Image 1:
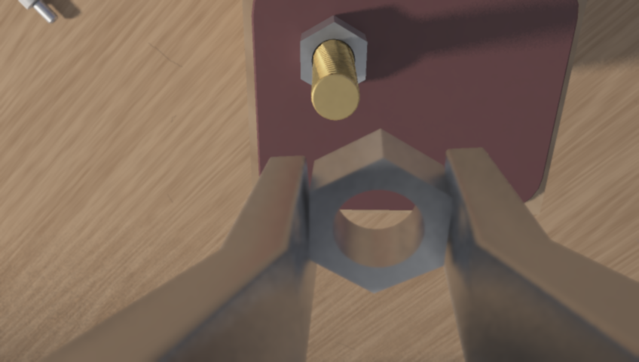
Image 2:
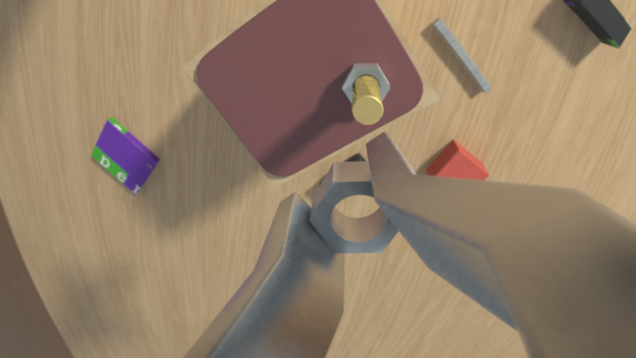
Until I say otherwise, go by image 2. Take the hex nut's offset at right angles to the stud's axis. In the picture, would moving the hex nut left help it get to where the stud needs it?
No
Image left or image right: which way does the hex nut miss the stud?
Image left
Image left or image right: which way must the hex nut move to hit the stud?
Image right
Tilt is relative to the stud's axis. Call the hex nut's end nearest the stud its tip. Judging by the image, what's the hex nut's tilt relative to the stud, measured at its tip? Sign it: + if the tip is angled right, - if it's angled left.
-3°
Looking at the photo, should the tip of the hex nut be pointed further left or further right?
It should be pointed further right.
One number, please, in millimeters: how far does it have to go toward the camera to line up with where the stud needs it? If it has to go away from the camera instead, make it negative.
+3.8 mm
